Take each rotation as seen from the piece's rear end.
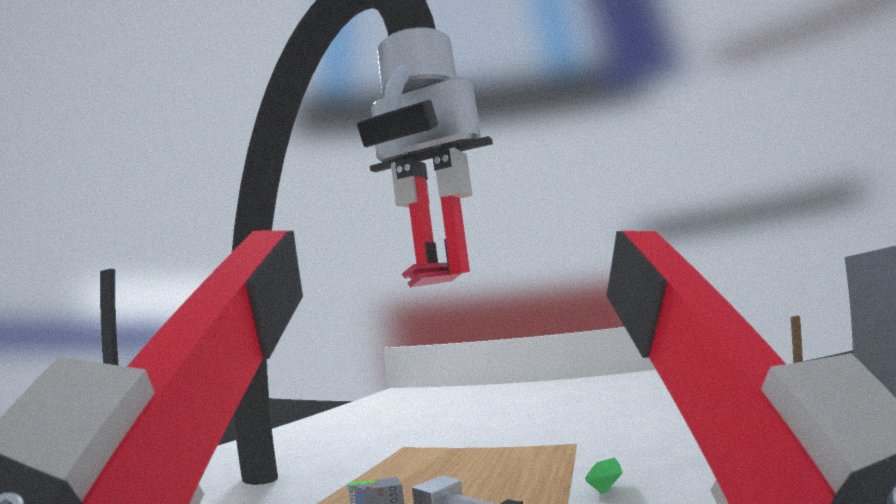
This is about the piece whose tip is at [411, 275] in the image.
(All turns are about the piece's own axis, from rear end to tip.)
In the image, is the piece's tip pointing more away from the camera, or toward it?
Toward

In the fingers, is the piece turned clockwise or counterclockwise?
Clockwise

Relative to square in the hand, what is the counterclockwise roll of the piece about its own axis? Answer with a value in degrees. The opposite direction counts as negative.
-28
